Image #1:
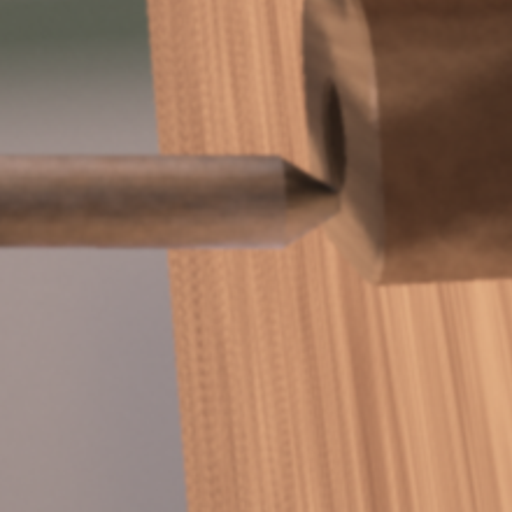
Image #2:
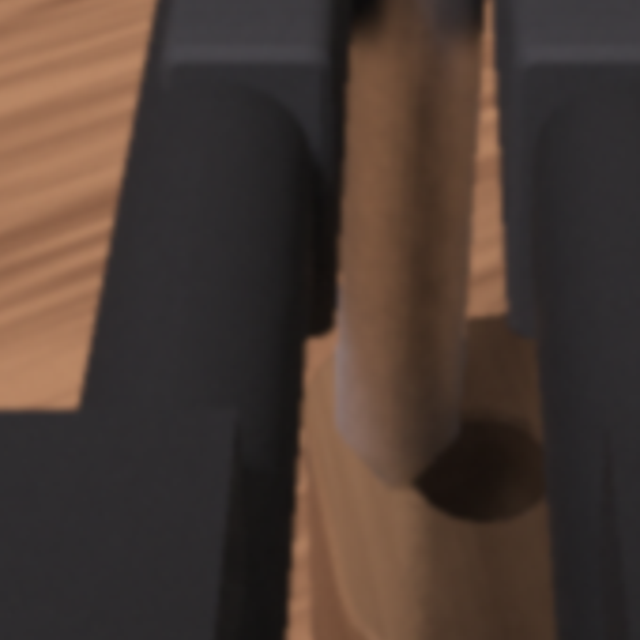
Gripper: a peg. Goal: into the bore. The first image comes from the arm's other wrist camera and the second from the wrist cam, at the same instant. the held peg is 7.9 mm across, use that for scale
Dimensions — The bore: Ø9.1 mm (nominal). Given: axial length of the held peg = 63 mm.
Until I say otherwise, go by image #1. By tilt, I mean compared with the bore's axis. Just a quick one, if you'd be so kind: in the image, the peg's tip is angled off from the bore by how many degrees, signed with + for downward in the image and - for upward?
+3°

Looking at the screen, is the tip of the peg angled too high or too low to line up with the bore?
Too low

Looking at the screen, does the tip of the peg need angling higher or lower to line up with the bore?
Higher

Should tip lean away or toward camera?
away

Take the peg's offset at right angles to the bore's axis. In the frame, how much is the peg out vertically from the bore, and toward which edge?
6 mm, toward the bottom edge

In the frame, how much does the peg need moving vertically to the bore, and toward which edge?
6 mm, toward the top edge
